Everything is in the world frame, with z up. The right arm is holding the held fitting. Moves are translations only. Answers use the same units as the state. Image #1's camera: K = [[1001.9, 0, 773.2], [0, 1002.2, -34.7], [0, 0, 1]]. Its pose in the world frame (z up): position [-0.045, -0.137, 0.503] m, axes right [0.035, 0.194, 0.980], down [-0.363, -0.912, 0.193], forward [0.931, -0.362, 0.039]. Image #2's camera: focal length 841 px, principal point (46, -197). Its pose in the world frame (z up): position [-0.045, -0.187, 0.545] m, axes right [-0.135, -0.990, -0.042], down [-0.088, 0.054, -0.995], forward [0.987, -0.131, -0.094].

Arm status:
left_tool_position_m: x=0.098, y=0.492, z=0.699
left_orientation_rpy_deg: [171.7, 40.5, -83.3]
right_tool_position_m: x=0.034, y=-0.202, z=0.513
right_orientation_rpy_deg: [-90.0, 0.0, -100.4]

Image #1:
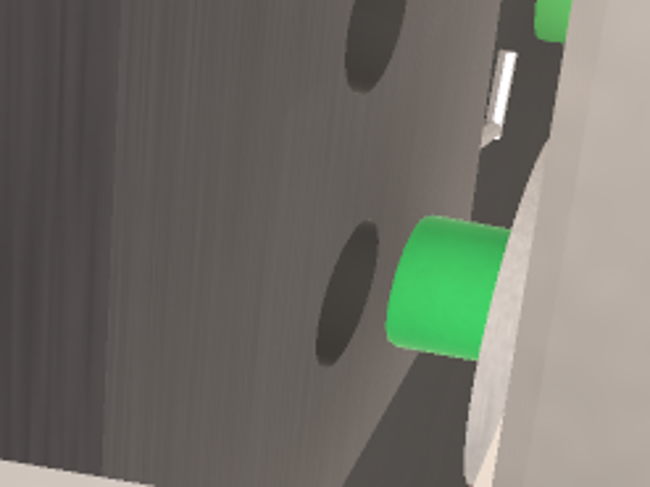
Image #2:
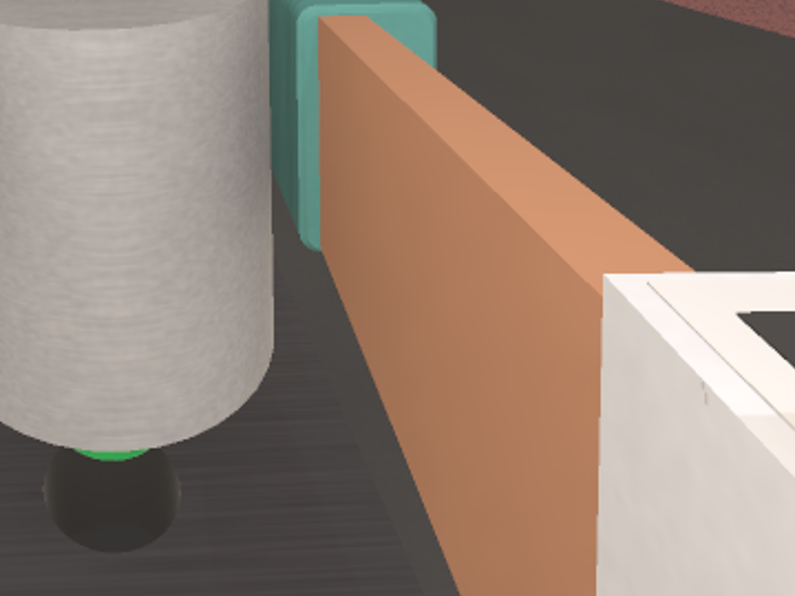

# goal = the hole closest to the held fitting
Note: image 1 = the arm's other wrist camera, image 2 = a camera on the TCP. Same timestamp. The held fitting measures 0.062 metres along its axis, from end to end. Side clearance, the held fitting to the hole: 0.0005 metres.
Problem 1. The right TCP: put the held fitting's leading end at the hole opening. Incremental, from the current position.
x=-0.004, y=0.001, z=-0.004
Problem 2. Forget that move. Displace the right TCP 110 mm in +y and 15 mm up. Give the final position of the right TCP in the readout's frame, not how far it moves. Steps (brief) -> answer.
Now at x=0.034, y=-0.202, z=0.513
Move by x=0.000, y=0.110, z=0.015
x: 0.034 + 0.000 = 0.034
y: -0.202 + 0.110 = -0.092
z: 0.513 + 0.015 = 0.528
=> x=0.034, y=-0.092, z=0.528
